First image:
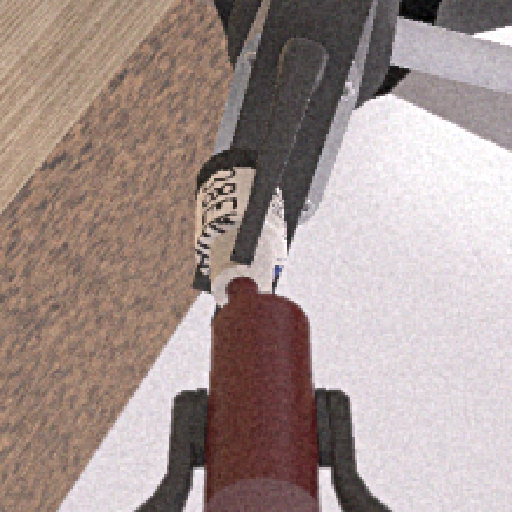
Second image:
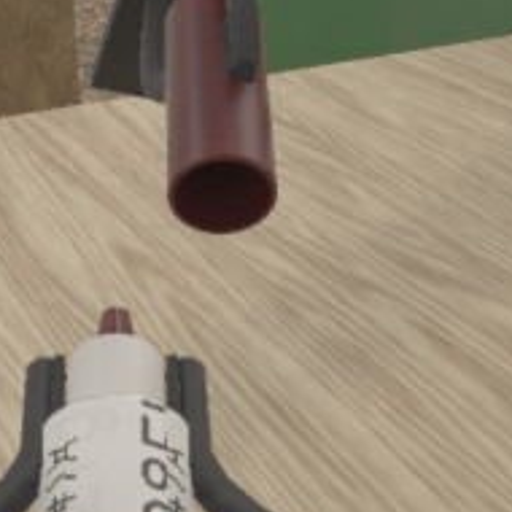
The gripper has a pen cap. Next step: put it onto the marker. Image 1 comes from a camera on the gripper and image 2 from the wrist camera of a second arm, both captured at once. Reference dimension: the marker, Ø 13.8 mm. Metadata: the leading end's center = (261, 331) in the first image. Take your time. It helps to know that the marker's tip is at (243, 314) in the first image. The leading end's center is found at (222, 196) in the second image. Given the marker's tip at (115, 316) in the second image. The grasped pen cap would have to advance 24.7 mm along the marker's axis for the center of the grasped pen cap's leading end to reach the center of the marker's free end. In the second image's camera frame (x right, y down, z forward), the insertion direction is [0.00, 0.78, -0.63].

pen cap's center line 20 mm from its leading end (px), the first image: (261, 409)
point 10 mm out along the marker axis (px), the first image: (244, 347)
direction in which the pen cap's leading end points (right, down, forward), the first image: [0.00, -0.64, 0.77]
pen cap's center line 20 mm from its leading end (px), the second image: (218, 111)
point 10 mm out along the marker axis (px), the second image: (115, 262)
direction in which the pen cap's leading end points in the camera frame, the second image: [-0.02, 0.76, -0.65]
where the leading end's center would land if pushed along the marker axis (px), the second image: (231, 322)
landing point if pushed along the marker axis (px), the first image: (257, 247)
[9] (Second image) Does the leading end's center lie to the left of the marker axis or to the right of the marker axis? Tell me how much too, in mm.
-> 16 mm right
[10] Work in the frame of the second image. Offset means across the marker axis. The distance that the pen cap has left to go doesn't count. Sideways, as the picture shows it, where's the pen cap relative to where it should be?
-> Too far right
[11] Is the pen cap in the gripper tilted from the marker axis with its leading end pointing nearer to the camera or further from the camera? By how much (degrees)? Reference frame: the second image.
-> 2° nearer
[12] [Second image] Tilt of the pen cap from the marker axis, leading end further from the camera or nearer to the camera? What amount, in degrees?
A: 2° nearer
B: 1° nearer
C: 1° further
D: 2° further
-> A
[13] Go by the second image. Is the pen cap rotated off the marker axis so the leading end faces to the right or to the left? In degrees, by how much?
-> 1° left
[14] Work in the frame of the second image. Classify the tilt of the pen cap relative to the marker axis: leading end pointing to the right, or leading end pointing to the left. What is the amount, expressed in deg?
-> 1° left
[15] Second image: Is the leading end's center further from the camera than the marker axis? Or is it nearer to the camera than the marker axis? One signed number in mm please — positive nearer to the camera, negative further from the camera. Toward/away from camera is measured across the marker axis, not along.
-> -2
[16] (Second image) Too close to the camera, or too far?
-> Too far.
